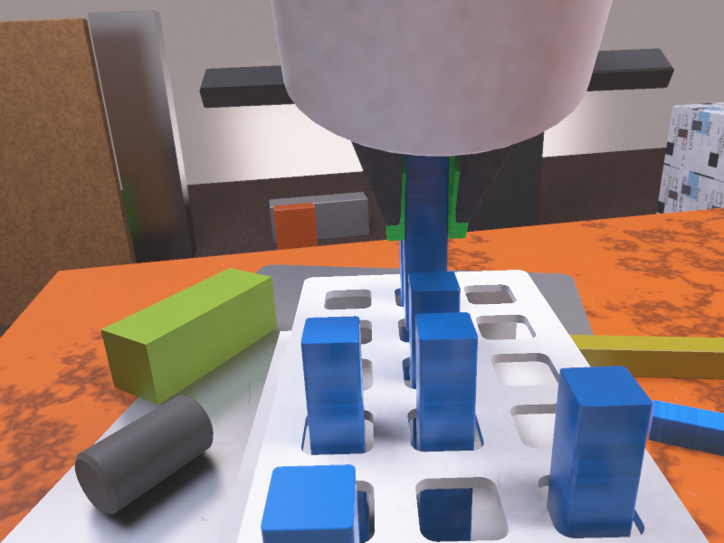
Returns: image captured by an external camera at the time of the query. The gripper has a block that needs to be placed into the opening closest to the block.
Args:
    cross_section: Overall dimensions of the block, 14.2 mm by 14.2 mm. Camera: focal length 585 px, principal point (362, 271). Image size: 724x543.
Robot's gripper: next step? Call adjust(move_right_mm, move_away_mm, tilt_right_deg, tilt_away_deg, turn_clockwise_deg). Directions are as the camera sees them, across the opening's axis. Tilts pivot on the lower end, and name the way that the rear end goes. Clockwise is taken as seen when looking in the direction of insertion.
adjust(0.1, 0.6, 0, 0, 0)
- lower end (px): (424, 321)
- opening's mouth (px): (425, 329)
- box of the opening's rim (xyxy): [397, 316, 455, 343]
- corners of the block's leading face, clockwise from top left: (403, 313), (442, 312), (447, 330), (406, 331)
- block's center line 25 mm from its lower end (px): (424, 256)
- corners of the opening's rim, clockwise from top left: (397, 318), (448, 316), (455, 341), (400, 343)
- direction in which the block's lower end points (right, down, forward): [0.04, 0.93, 0.37]
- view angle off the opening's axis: 62°
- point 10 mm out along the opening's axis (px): (424, 304)
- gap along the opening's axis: 3.5 mm
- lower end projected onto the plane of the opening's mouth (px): (424, 330)
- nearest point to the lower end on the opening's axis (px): (424, 320)
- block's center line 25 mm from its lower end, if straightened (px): (424, 256)
